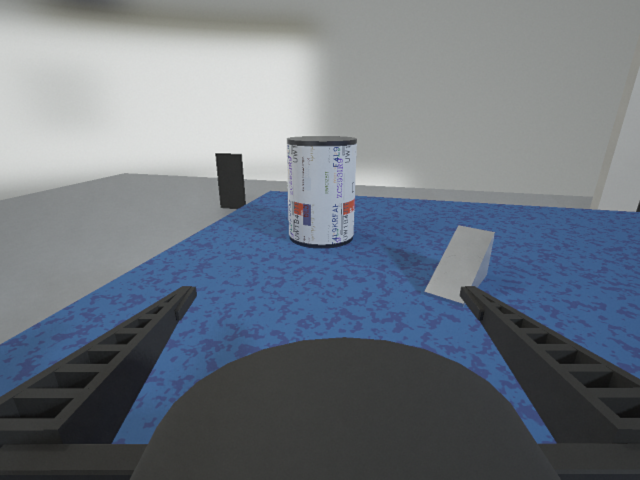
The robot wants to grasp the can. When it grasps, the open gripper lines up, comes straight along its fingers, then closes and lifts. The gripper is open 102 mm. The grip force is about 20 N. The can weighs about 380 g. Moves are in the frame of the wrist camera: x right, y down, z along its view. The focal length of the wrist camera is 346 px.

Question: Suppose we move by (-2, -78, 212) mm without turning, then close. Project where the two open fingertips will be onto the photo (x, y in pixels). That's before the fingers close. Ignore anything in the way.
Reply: (270, 182) and (371, 182)

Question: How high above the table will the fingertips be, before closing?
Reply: 70 mm

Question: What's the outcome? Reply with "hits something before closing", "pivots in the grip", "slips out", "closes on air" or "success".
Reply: slips out

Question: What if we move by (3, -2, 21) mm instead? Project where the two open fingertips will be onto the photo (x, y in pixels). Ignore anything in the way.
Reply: (220, 279) and (446, 279)

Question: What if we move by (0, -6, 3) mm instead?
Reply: (199, 275) and (456, 275)
